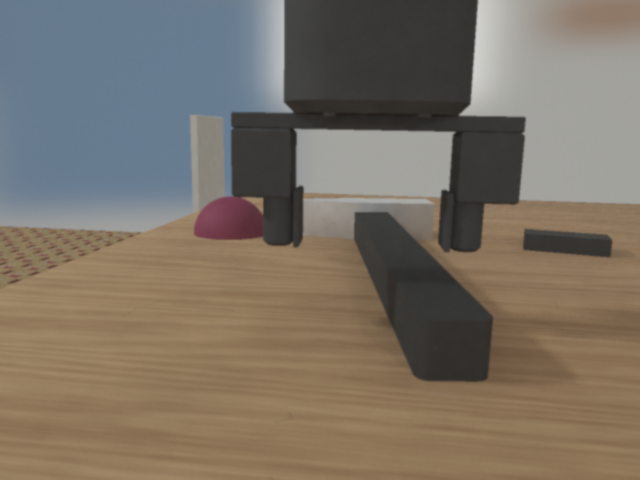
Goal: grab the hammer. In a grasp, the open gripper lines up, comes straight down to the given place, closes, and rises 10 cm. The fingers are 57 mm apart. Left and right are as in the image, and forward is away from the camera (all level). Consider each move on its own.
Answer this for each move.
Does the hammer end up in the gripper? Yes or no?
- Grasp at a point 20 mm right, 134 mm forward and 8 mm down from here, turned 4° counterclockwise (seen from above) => No
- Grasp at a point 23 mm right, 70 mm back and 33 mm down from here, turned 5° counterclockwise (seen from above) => No
